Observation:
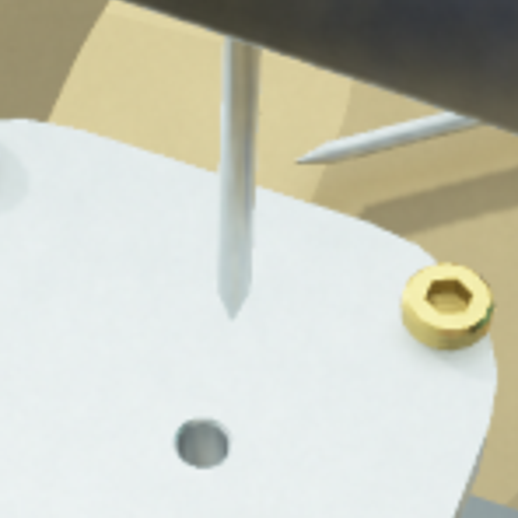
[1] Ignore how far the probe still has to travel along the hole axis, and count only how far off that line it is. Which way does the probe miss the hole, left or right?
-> right

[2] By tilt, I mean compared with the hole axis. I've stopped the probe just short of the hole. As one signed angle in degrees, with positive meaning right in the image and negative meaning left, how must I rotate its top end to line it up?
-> 2°
